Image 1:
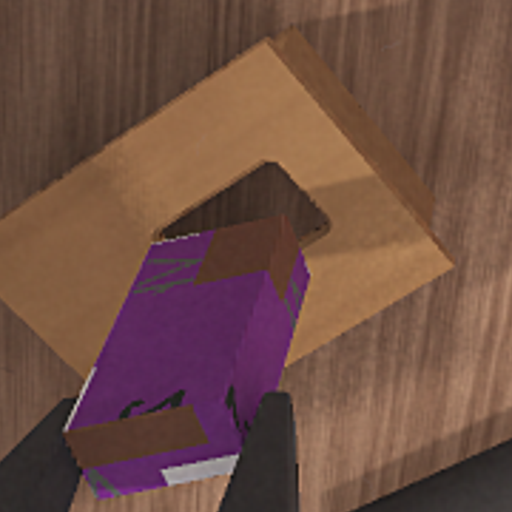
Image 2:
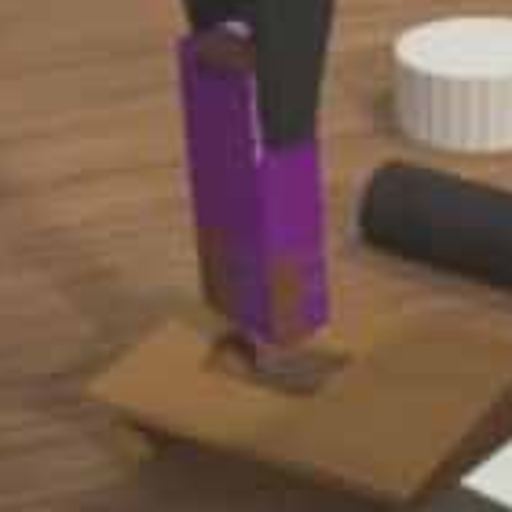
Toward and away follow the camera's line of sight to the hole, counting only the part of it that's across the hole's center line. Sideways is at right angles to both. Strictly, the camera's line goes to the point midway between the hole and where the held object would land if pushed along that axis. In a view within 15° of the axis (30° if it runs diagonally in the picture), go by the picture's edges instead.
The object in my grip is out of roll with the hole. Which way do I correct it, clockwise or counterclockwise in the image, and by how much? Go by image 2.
Counterclockwise, by 20°.
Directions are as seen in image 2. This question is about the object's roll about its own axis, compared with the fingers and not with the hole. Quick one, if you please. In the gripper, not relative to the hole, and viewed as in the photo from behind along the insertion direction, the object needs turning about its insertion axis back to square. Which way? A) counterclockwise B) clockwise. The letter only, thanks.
B
